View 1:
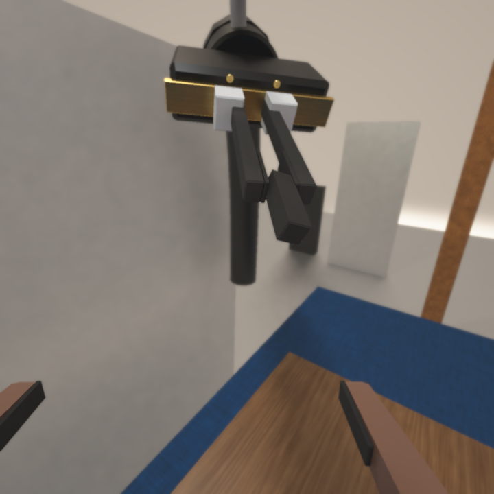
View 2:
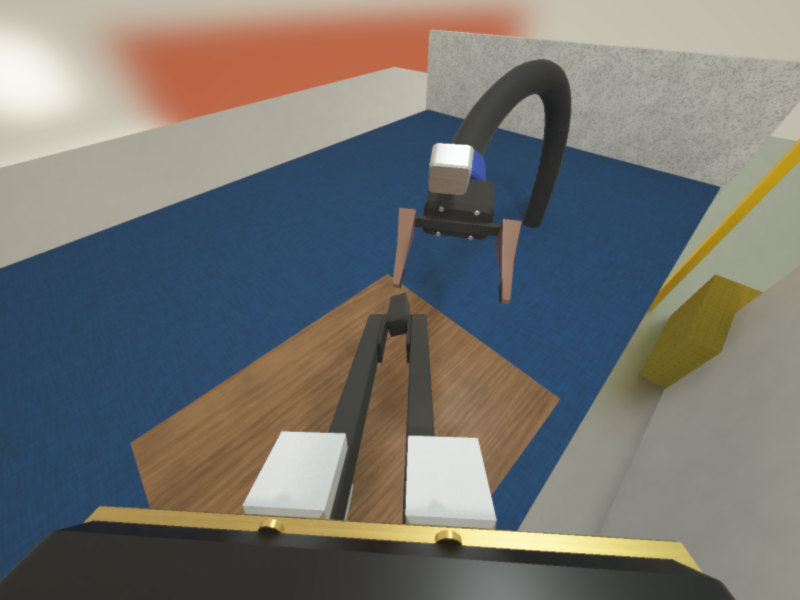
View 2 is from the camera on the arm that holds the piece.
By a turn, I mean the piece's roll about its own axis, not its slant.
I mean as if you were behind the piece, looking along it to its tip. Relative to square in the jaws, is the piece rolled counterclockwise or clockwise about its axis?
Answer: counterclockwise

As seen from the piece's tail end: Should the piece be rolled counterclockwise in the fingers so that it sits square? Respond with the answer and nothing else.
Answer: no

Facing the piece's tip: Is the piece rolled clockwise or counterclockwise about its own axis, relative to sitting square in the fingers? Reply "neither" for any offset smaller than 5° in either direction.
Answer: clockwise

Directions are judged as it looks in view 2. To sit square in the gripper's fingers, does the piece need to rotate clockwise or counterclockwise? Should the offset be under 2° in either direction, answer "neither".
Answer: clockwise
